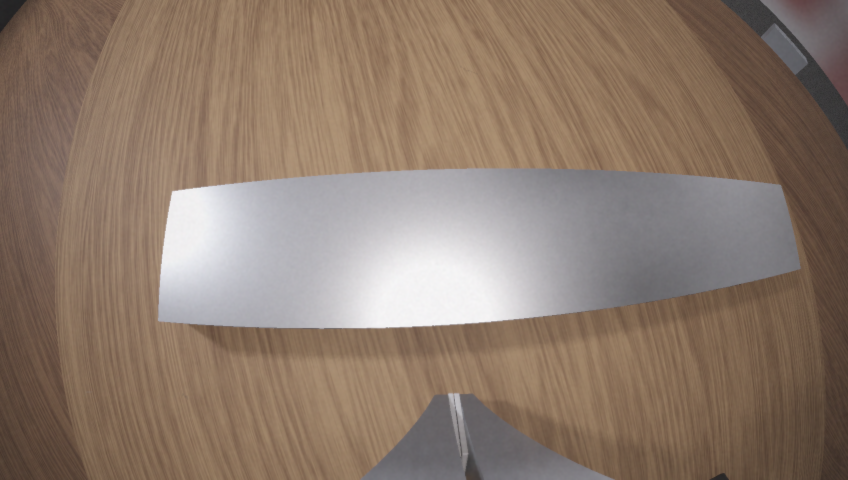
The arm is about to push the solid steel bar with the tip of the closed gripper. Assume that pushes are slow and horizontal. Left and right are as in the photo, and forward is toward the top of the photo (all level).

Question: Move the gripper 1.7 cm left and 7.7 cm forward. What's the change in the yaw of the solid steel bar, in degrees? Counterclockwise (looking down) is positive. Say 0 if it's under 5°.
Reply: -25
